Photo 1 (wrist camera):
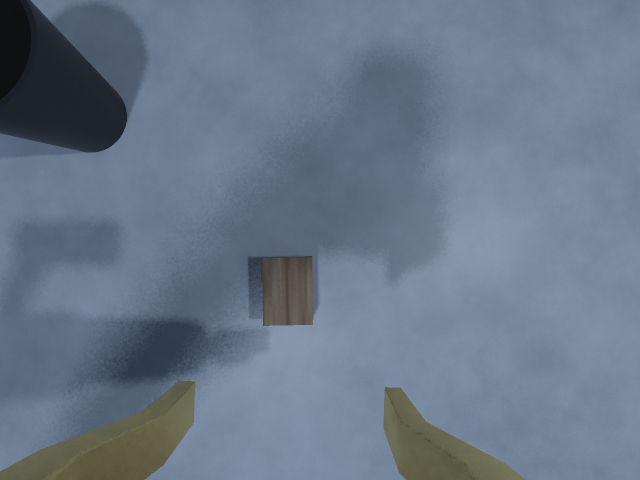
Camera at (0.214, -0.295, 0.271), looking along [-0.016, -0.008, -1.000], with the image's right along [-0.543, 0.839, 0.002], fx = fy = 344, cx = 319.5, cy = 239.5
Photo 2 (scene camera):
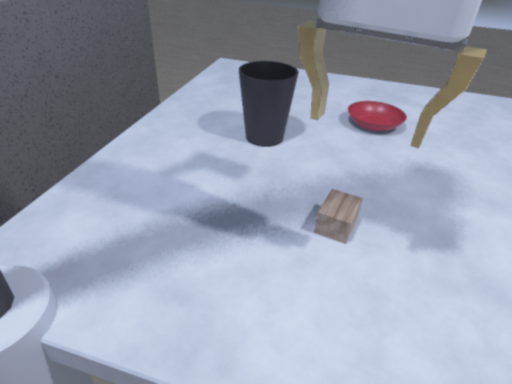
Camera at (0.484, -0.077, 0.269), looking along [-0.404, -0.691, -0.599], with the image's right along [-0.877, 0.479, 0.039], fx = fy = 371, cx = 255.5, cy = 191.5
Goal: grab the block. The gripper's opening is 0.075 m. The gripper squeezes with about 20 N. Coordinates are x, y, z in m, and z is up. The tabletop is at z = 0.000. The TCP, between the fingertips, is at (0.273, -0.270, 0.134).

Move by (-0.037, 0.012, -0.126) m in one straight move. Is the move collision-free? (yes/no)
no

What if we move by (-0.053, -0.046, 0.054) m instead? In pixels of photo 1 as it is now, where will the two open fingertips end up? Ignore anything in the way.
(71, 215) and (381, 224)

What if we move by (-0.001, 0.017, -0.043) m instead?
(253, 381) and (397, 385)

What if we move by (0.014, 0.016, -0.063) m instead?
(242, 389) and (372, 393)

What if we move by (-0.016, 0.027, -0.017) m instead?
(279, 387) and (447, 392)

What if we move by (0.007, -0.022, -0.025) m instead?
(165, 365) and (325, 370)

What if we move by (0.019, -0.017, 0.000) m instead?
(132, 419) and (322, 425)

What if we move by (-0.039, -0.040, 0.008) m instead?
(154, 266) and (353, 272)
